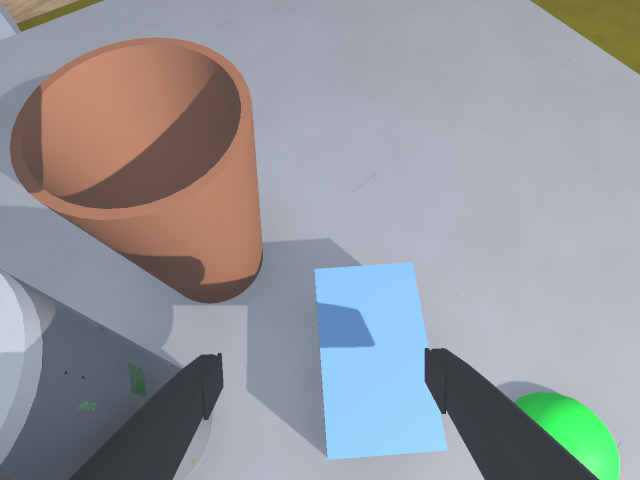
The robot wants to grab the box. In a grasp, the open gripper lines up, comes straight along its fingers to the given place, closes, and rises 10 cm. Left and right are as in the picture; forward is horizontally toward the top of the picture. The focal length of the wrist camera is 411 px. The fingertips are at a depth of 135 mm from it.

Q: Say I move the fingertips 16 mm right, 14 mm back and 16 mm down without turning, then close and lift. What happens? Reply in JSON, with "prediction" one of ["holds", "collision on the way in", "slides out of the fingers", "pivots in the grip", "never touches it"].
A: {"prediction": "never touches it"}

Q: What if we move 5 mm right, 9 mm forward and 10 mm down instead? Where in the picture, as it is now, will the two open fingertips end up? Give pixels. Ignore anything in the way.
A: (245, 349) and (429, 344)

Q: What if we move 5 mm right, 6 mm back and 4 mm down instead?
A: (238, 390) and (438, 384)

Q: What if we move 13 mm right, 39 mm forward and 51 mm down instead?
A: (282, 303) and (419, 300)

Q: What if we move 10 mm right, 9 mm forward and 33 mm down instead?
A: (268, 359) and (429, 355)

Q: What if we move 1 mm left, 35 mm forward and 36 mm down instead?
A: (248, 302) and (396, 298)

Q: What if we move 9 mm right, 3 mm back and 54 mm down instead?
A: (269, 398) and (419, 394)
